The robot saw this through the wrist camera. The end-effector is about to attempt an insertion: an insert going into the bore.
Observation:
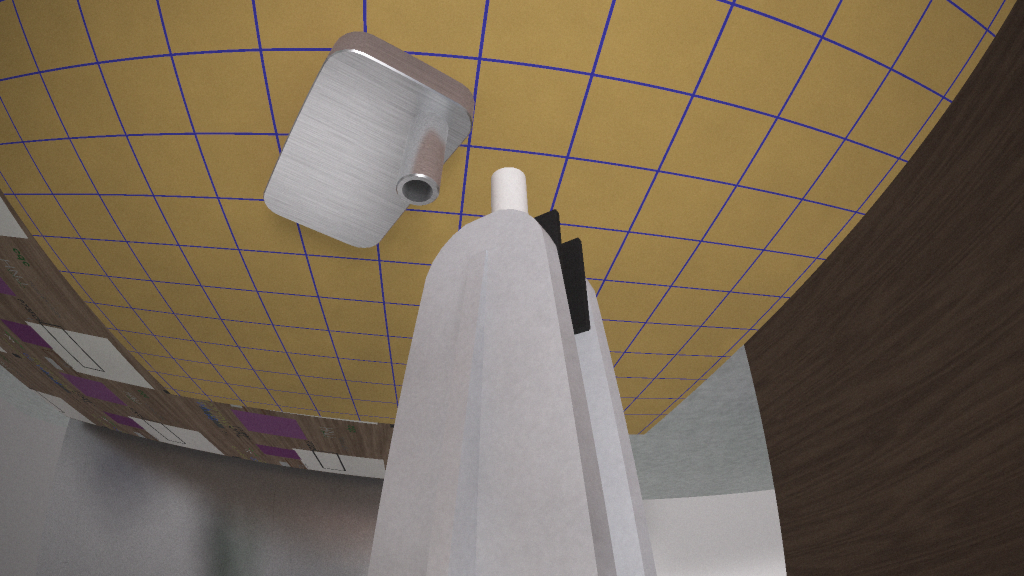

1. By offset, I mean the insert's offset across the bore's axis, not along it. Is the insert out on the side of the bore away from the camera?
No
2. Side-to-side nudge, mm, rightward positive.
-19.5 mm
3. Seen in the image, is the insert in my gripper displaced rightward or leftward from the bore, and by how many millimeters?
Rightward, 19.5 mm
